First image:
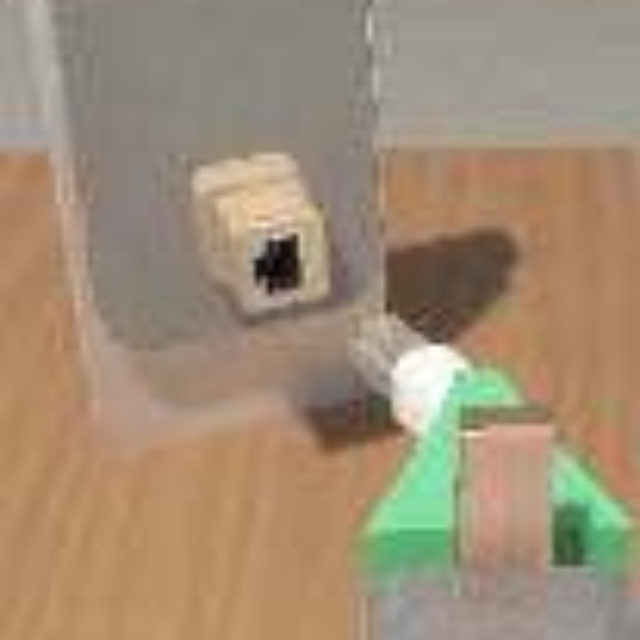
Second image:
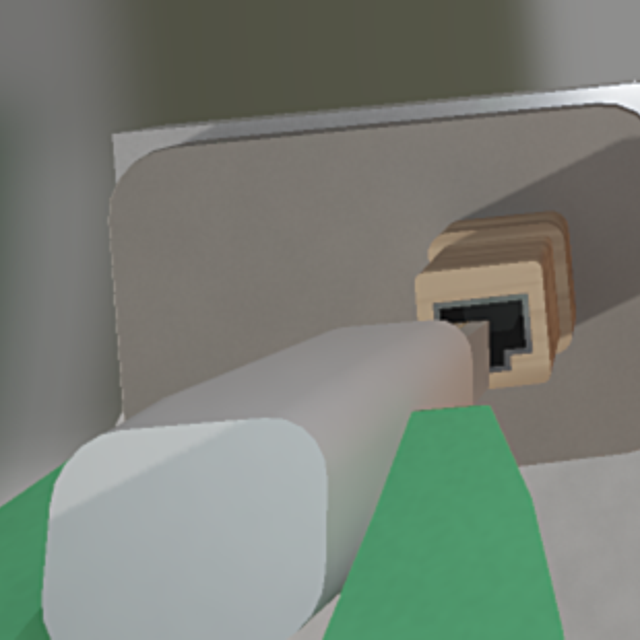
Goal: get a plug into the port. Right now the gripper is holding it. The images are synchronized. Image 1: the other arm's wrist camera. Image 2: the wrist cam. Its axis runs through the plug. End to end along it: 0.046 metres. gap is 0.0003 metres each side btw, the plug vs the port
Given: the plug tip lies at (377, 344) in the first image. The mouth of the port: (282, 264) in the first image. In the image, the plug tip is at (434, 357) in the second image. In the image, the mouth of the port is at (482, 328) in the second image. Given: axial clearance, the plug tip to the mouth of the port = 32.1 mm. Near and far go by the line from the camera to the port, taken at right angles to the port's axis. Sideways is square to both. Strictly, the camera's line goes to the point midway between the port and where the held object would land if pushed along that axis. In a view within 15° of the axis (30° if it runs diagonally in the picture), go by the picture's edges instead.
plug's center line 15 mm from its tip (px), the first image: (420, 382)
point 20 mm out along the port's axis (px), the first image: (313, 314)
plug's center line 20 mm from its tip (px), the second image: (370, 404)
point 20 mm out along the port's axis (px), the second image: (452, 387)
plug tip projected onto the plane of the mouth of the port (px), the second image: (488, 271)
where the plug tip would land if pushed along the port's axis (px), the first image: (322, 262)

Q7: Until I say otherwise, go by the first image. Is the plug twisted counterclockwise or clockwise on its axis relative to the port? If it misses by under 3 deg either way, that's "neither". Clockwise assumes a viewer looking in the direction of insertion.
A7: neither

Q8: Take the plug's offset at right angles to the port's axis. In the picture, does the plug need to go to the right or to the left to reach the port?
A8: It needs to go to the left.

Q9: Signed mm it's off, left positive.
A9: -6.9 mm

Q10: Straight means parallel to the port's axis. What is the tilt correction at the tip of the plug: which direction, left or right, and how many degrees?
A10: Right, 10°

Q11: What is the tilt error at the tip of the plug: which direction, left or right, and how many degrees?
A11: Left, 10°

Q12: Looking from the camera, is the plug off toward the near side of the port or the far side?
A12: Far side

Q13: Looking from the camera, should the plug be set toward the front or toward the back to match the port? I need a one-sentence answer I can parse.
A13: It should be set toward the front.
